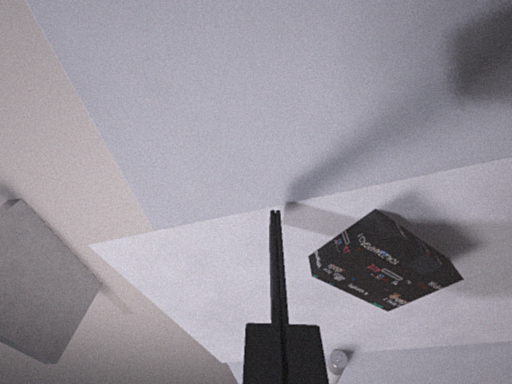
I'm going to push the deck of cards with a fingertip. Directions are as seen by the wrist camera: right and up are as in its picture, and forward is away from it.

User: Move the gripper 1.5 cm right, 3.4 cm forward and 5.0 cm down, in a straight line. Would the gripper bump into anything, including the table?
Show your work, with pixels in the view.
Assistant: Path of the gripper's tip: (274, 221) to (290, 281)
Height above the table: 1.1 cm to 1.5 cm
Nothing is in the way.
Answer: No
